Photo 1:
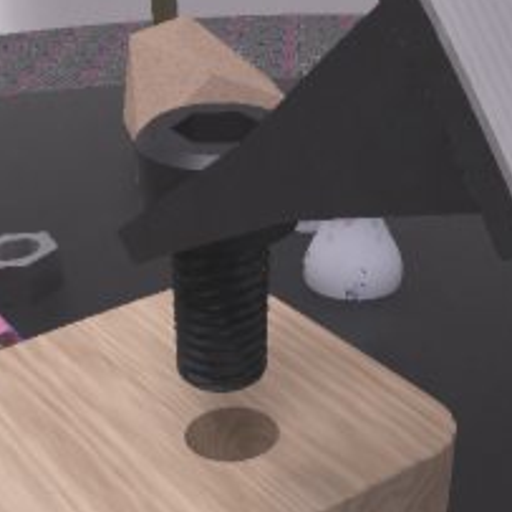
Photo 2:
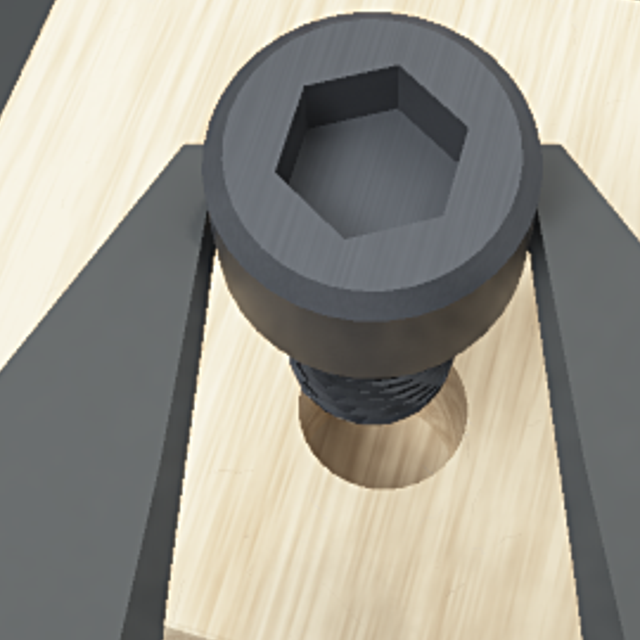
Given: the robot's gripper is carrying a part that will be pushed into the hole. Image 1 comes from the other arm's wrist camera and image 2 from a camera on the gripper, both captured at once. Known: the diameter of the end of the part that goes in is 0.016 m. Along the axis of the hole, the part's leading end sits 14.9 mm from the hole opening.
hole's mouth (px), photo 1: (231, 433)
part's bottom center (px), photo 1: (221, 366)
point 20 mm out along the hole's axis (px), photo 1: (225, 337)
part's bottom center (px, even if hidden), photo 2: (372, 347)
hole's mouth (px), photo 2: (383, 407)
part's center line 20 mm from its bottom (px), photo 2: (372, 270)
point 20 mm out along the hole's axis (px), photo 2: (390, 324)
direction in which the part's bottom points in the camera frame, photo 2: [0.00, 0.47, 0.89]
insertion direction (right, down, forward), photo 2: [-0.03, 0.54, 0.84]
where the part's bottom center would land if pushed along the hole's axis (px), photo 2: (367, 407)
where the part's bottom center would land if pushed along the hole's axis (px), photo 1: (226, 437)
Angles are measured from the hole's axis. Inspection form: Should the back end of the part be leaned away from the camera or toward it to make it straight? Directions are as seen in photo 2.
The back end should be leaned 5.3° away from the camera.
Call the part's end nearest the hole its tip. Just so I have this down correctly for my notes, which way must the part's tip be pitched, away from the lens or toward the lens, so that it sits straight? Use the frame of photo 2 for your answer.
Toward
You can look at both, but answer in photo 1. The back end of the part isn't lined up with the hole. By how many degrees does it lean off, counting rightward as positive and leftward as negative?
+2.6°
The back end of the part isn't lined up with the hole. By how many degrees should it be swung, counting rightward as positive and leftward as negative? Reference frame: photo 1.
-2.6°
